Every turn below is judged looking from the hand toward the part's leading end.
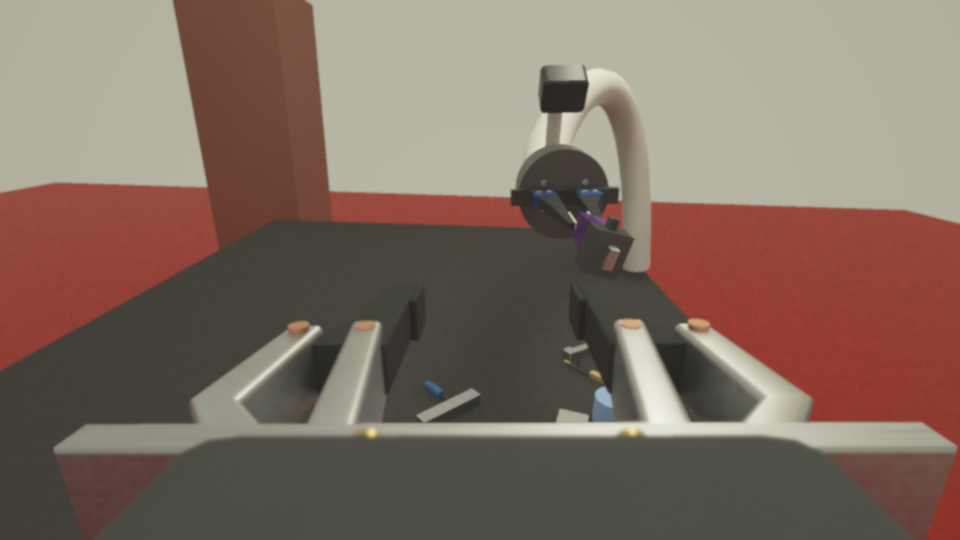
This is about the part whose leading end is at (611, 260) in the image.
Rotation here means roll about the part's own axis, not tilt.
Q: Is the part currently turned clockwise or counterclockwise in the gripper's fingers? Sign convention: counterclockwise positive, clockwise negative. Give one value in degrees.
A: +16.6
